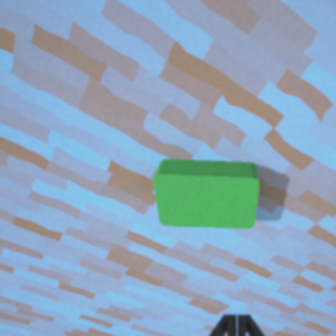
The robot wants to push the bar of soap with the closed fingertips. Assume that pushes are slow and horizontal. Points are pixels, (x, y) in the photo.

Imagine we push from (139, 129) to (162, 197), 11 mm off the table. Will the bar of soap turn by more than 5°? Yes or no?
Yes

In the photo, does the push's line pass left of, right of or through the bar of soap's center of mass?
Left of it

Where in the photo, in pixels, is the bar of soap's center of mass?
(208, 195)

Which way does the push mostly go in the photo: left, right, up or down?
down
